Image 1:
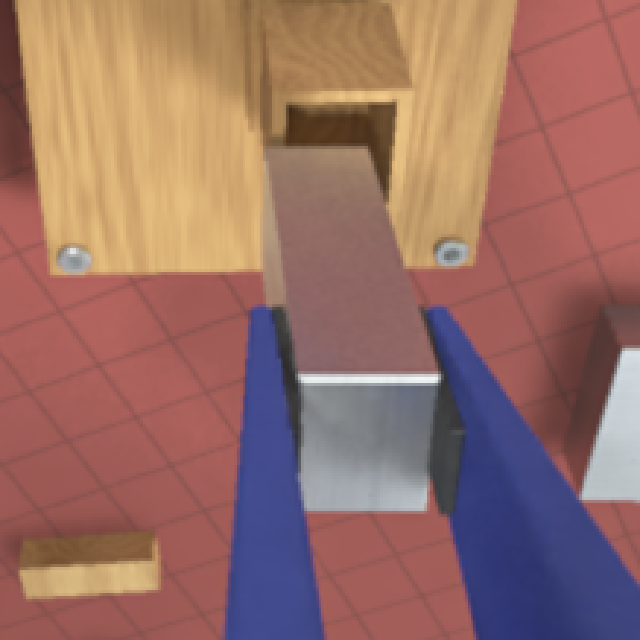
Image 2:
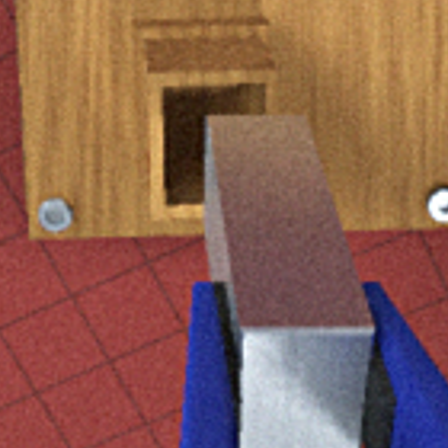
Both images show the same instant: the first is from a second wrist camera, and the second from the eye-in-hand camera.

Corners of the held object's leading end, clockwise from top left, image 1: [267, 148], [363, 148], [355, 251], [263, 251]
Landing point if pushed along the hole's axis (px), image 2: [245, 145]
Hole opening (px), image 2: [214, 145]
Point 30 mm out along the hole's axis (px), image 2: [232, 217]
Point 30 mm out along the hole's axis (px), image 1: [365, 302]
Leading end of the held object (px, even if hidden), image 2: [252, 167]
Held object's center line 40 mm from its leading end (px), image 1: [351, 386]
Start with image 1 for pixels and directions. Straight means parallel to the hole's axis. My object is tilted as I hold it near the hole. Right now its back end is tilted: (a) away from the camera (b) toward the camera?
b
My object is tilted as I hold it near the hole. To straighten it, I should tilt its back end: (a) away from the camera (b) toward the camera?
a
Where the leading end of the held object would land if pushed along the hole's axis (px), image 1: [305, 155]
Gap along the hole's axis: 10.4 mm
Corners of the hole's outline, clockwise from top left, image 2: [161, 86], [265, 83], [265, 203], [164, 206]
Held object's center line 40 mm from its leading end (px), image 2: [289, 339]
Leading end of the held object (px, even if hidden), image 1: [312, 201]
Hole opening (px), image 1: [338, 155]
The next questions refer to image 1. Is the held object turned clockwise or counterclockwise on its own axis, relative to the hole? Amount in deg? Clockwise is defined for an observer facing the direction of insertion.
Clockwise, 2°
